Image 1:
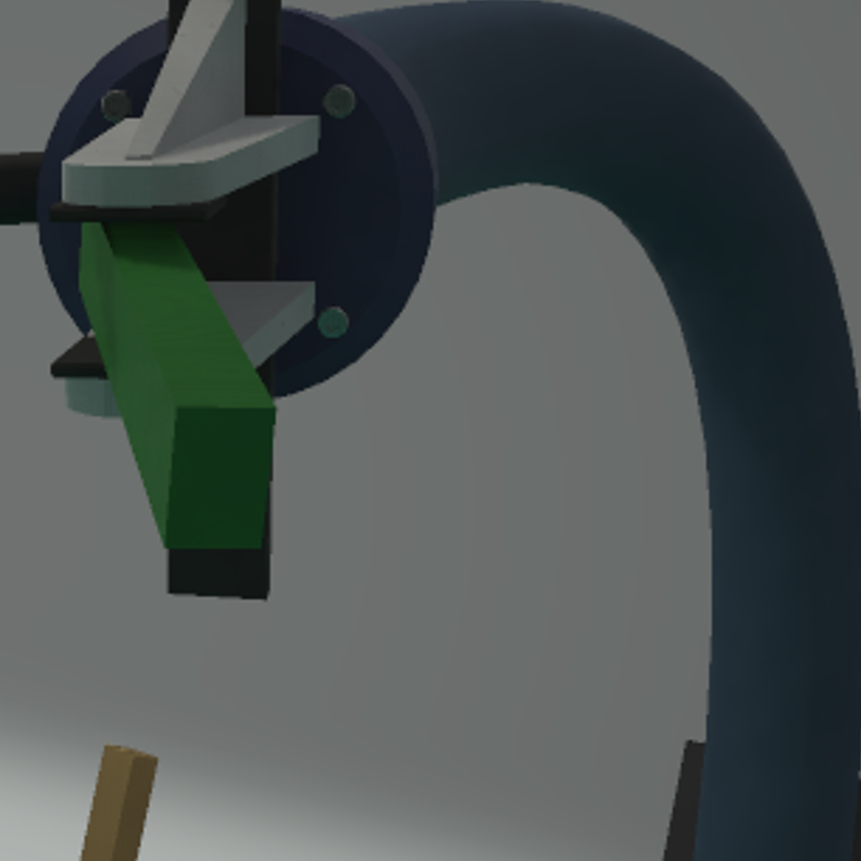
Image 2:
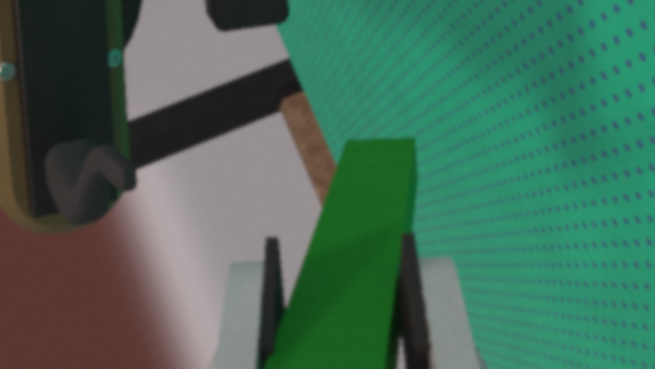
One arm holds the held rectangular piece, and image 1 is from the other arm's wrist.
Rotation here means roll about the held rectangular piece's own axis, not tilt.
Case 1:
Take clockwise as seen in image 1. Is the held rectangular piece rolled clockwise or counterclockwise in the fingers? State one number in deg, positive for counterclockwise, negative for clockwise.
-3
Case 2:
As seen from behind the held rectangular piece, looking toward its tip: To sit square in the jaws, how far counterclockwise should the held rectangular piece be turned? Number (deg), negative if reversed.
-3
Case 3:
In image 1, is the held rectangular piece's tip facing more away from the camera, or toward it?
Toward
